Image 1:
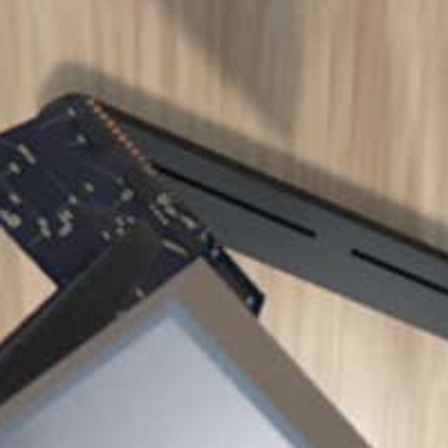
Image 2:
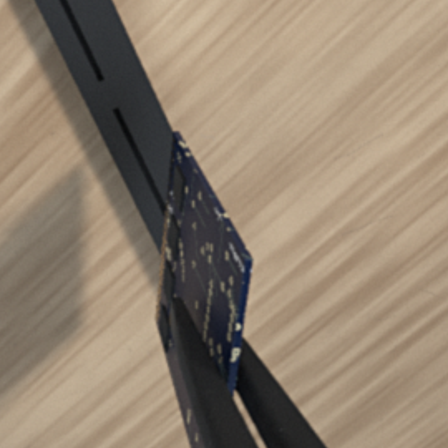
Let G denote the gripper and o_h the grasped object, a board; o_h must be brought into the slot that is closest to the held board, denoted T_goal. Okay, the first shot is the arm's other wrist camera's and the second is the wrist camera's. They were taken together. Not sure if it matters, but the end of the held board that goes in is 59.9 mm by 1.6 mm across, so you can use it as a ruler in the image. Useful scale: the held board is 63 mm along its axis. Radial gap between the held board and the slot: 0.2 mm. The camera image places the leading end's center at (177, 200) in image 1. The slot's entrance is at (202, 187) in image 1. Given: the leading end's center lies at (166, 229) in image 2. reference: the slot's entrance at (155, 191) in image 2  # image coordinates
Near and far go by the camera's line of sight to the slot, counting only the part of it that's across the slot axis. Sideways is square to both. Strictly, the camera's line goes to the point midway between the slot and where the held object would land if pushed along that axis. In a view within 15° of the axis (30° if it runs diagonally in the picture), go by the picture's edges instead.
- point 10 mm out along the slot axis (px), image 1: (192, 201)
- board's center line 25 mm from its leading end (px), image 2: (186, 281)

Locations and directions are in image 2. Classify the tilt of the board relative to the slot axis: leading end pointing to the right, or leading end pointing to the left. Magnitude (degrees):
right, 5 degrees

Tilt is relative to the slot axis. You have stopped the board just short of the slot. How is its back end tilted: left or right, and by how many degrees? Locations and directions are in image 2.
Left, 5°

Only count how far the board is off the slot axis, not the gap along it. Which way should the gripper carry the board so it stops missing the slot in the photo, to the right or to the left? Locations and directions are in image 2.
It should carry it to the right.

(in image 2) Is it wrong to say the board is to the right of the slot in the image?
Yes

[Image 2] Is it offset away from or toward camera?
Away

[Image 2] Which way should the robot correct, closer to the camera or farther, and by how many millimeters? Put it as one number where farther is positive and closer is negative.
-2 mm
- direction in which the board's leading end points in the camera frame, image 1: [-0.05, -0.22, 0.97]
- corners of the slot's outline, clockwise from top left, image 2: (113, 111), (119, 108), (194, 265), (188, 267)
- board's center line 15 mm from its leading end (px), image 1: (160, 219)
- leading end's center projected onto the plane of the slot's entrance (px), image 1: (197, 174)
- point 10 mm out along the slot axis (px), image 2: (163, 205)

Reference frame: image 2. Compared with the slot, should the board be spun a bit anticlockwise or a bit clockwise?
anticlockwise
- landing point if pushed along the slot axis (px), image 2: (149, 200)
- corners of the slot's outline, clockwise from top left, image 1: (88, 134), (314, 231), (311, 238), (86, 141)
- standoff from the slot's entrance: 19 mm
